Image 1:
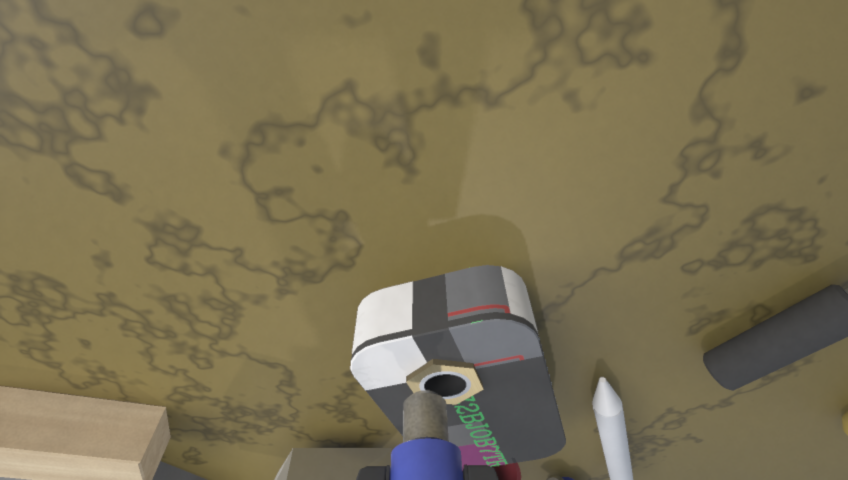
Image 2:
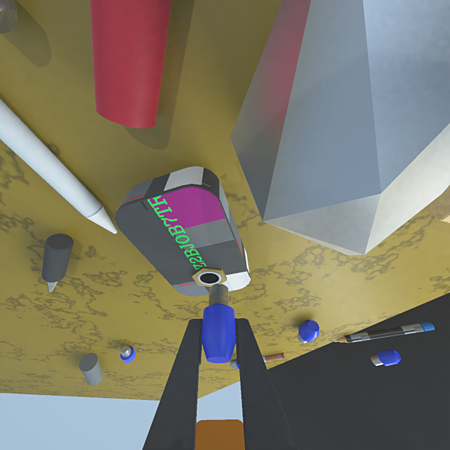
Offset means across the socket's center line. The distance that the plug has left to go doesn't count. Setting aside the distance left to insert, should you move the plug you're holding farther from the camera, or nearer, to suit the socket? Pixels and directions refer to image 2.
Nearer

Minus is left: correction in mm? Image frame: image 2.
-5.6 mm

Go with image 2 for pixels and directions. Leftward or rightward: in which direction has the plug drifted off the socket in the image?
Rightward
